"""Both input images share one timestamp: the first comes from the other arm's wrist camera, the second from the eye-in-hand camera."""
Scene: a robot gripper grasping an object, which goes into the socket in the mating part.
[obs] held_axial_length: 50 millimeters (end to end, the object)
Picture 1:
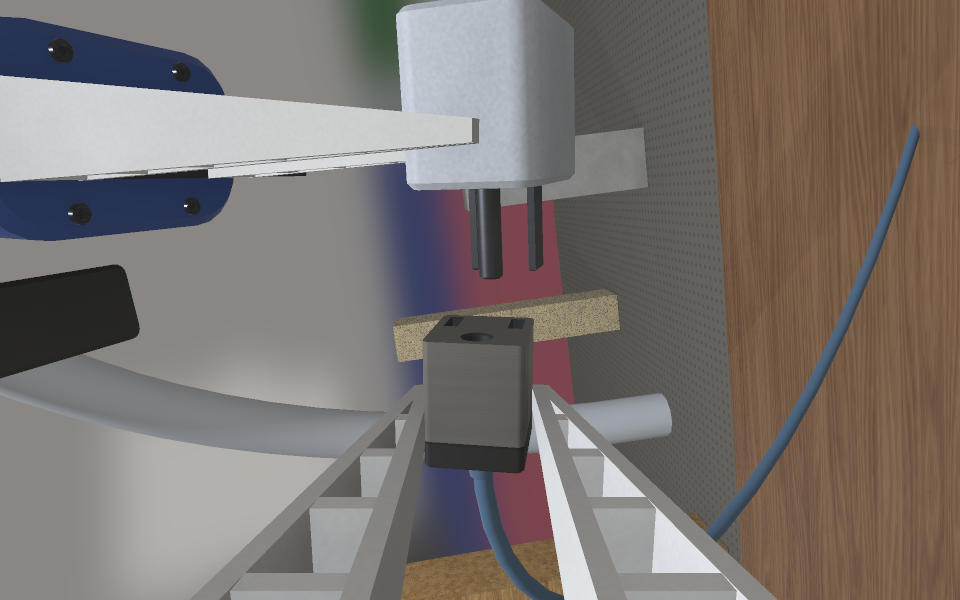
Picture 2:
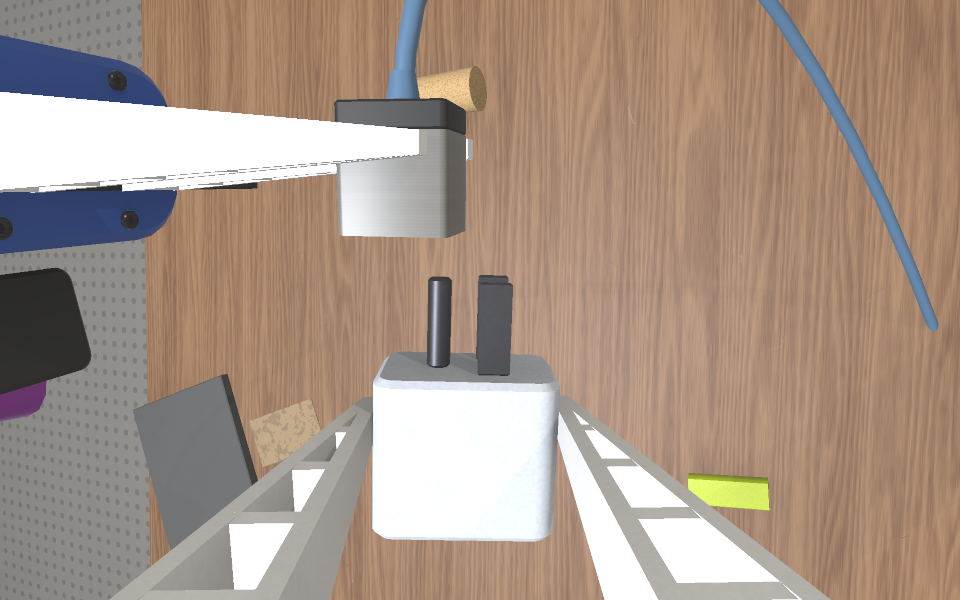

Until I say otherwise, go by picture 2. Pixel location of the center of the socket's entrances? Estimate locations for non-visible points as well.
[405, 232]
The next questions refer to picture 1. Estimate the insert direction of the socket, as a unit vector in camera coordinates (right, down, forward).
[0.00, 0.98, 0.21]
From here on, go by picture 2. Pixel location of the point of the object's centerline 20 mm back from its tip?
[466, 374]
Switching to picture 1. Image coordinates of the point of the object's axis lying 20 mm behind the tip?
[496, 175]
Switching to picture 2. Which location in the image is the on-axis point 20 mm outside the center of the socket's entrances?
[406, 330]
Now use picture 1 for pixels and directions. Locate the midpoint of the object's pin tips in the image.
[500, 272]
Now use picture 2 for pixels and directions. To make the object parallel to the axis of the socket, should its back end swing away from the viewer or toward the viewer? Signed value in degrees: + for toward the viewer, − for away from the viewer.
-2
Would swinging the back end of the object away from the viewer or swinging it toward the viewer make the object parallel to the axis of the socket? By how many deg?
2° away
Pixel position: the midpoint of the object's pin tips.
[469, 278]
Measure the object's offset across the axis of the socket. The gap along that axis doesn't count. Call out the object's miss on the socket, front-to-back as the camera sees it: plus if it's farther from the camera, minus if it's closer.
-0.9 mm
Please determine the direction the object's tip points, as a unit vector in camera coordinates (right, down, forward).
[0.03, -0.99, -0.15]
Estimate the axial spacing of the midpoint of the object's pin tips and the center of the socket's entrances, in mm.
9.0
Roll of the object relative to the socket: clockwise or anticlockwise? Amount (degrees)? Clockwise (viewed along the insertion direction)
11° clockwise
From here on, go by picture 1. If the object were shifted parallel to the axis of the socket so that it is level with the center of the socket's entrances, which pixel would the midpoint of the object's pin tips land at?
[500, 314]
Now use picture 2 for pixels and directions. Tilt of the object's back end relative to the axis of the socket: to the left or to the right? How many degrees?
1° left
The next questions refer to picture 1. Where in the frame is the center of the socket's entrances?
[481, 328]
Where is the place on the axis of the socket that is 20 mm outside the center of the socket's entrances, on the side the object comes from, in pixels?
[481, 225]
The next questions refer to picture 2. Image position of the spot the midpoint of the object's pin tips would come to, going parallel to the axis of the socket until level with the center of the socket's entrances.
[469, 233]
